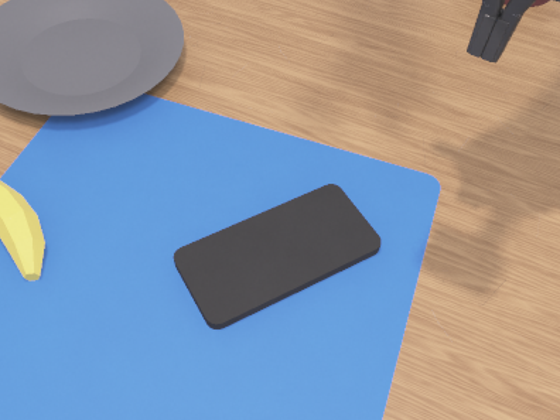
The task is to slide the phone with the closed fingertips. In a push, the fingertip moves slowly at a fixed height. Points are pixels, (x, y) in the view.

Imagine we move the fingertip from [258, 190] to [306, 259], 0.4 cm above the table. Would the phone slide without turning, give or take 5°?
No
